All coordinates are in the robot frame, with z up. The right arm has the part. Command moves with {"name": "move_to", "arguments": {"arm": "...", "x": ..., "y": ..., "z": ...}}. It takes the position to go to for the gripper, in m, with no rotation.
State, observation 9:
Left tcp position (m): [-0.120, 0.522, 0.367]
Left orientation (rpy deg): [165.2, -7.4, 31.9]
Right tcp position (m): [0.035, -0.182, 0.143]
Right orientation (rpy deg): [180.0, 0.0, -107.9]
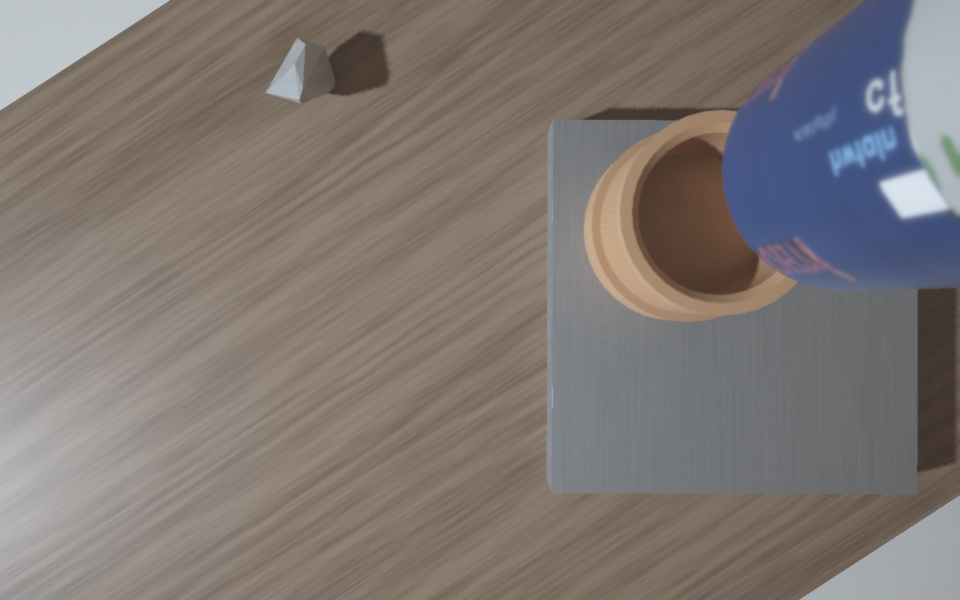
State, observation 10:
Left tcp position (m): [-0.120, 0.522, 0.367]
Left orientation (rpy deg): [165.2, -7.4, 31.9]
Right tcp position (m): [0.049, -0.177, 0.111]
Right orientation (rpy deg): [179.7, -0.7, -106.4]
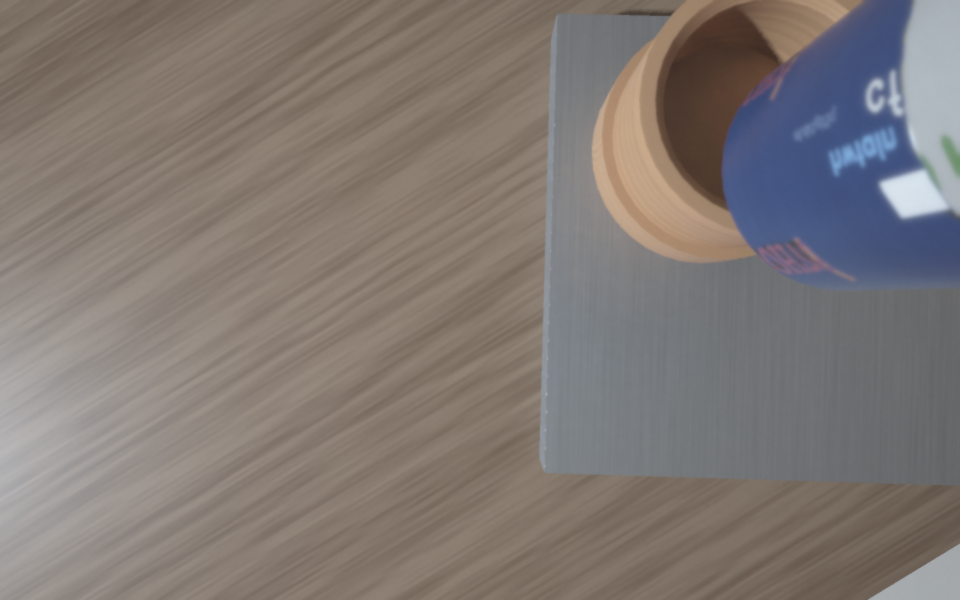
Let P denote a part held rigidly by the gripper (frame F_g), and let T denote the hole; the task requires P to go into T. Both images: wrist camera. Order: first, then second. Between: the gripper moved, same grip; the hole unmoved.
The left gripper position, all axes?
[-0.120, 0.522, 0.367]
